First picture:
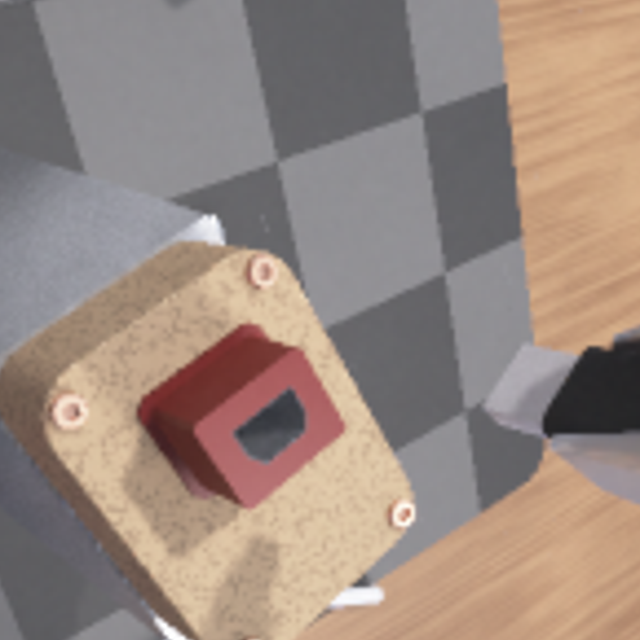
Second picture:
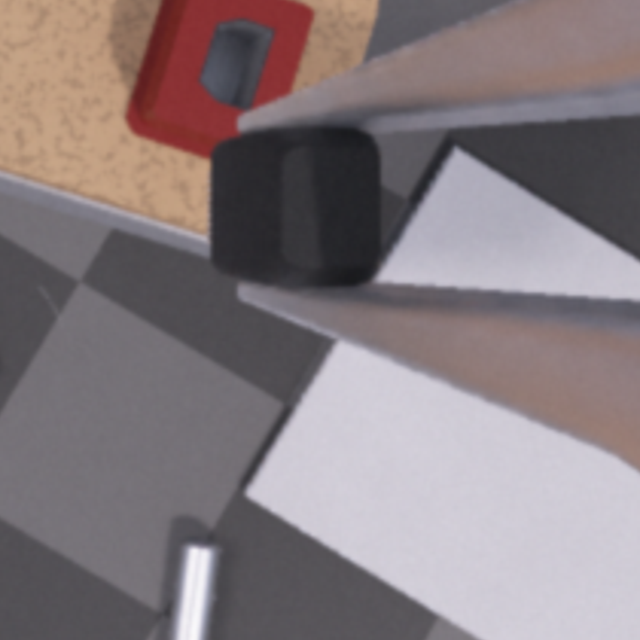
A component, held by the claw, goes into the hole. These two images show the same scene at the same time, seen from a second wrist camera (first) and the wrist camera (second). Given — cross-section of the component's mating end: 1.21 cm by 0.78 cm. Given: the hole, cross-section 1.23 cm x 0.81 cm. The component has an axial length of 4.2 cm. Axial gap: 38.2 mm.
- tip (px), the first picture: (515, 389)
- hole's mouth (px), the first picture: (274, 428)
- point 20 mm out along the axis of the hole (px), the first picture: (340, 453)
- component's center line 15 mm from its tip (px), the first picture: (585, 407)
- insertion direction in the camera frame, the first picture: [-0.68, -0.18, 0.71]
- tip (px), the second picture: (239, 207)
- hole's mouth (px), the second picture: (235, 61)
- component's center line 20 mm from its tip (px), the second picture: (277, 207)
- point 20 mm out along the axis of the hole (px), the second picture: (265, 47)
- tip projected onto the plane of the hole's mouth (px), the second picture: (185, 207)
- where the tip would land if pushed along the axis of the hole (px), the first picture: (372, 353)
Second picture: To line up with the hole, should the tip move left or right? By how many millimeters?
right, 7 mm
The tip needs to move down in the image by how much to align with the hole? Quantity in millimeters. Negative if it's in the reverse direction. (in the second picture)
-21
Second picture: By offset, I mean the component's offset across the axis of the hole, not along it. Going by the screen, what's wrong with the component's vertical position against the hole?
It's low
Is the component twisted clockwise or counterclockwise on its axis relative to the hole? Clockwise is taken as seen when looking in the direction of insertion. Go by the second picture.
counterclockwise
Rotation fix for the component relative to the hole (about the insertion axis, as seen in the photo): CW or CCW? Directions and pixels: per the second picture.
CW
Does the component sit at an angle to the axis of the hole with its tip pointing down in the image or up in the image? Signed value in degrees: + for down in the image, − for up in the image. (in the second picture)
0
